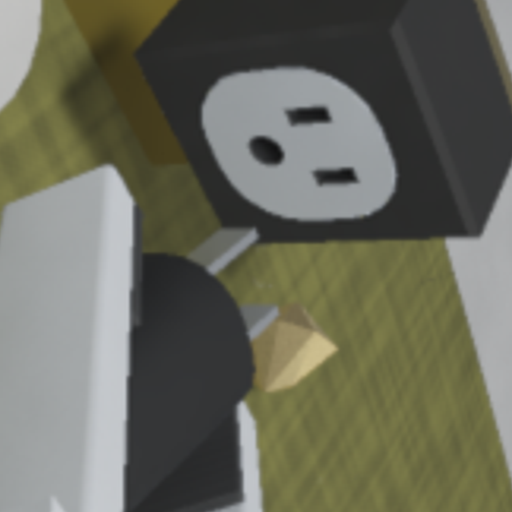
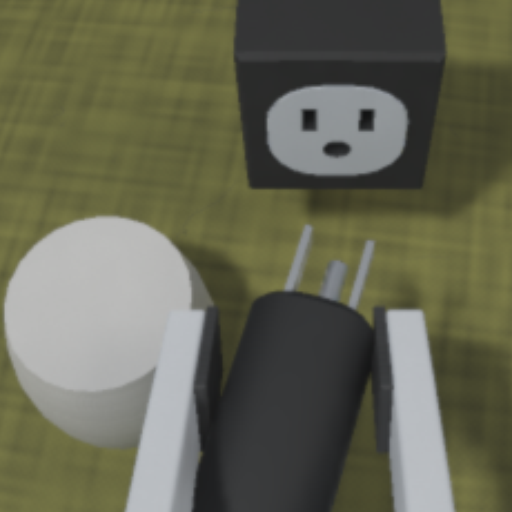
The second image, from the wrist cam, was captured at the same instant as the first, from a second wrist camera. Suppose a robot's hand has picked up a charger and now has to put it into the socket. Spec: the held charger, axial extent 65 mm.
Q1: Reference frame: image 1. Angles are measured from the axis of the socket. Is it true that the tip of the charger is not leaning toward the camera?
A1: Yes

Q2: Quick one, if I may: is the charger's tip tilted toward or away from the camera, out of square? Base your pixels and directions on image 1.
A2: Away

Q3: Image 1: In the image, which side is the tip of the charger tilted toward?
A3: Right

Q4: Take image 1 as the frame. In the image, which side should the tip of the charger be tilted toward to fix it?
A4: Left

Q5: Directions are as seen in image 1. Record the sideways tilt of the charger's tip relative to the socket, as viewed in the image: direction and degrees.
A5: Right, 12°
